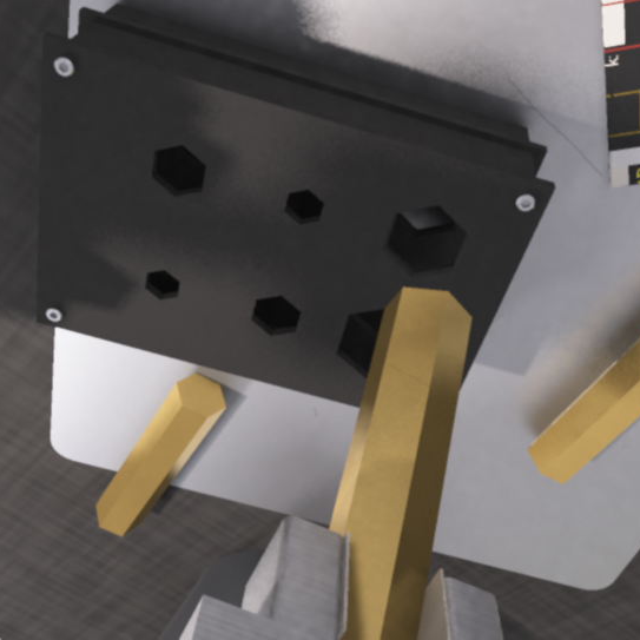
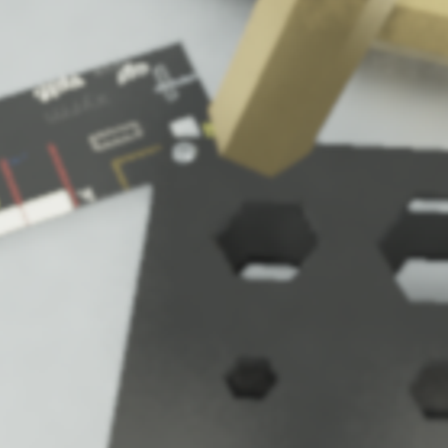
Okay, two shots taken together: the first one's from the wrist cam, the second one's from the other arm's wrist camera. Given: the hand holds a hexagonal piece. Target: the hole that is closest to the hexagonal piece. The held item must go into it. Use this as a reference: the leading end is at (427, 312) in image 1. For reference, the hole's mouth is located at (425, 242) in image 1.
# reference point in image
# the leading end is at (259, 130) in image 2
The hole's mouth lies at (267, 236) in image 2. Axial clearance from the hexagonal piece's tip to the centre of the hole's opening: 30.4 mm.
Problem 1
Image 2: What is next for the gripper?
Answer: Tilt the hexagonal piece's back end 19° left and 5° to the far side, pivoting on its leading end. Roll it 10° counterclockwise, as seen from its back end. Move the hexagonal piece 1.4 mm to the near side. Then guide it straight in.
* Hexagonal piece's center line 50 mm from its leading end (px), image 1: (382, 525)
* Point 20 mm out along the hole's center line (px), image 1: (423, 286)
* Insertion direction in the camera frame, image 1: [0.09, -0.58, 0.81]
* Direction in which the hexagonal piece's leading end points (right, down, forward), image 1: [0.21, -0.79, 0.58]
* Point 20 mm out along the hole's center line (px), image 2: (263, 173)
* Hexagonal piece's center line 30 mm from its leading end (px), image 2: (311, 28)
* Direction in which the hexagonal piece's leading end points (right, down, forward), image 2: [-0.33, 0.51, 0.80]
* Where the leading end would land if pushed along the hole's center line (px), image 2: (265, 230)
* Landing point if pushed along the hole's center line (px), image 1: (431, 242)
